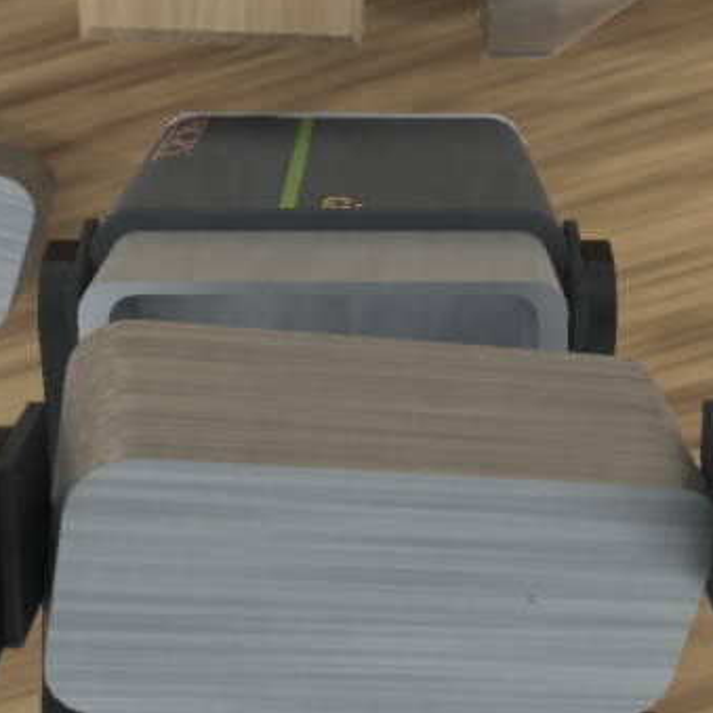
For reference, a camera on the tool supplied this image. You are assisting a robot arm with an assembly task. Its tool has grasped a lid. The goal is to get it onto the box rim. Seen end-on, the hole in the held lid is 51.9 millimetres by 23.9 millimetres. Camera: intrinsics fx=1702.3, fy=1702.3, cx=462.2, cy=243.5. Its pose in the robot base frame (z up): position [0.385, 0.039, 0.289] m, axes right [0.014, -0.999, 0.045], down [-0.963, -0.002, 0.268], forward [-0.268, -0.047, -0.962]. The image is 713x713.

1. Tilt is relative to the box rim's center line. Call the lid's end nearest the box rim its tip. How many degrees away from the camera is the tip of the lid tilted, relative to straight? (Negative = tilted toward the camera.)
-16°
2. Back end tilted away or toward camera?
away
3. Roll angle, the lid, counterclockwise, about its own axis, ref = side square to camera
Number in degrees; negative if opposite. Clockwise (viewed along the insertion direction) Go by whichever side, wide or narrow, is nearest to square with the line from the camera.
-20
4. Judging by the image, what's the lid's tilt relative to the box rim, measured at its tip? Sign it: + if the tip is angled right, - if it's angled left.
-9°
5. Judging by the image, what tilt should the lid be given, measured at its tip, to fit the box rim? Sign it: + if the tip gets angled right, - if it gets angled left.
9°
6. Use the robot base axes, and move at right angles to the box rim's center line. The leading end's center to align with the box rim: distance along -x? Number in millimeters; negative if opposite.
0
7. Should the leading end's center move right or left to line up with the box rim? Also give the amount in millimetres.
left, 4 mm
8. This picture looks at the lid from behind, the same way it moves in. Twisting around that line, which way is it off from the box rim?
Clockwise.
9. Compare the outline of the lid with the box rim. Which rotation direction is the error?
Clockwise
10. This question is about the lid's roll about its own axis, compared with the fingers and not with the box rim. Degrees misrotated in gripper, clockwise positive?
+11°
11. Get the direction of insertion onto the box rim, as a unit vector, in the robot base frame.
[-0.03, 0.00, -1.00]
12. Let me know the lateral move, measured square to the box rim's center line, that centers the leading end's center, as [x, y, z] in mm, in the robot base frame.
[0.5, 3.8, 0.0]
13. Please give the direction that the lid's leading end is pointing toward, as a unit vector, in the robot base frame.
[0.26, 0.14, -0.96]
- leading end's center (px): [359, 457]
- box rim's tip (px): [325, 386]
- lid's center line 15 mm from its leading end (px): [381, 563]
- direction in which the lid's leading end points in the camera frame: [-0.18, -0.51, 0.84]
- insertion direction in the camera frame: [-0.05, -0.24, 0.97]
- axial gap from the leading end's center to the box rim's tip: 19 mm
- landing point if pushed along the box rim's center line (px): [361, 390]
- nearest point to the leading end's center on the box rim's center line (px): [319, 453]
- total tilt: 18°
